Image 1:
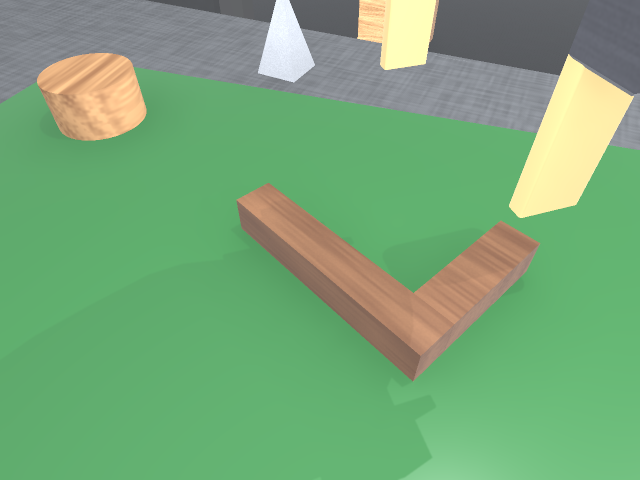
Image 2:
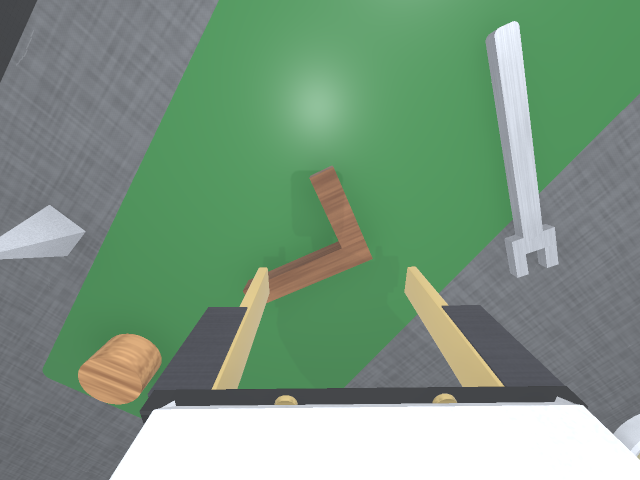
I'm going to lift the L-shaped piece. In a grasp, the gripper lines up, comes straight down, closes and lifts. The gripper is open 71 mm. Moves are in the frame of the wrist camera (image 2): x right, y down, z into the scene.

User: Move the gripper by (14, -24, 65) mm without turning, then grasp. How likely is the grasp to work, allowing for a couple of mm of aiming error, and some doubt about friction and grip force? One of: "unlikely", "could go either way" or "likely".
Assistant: could go either way
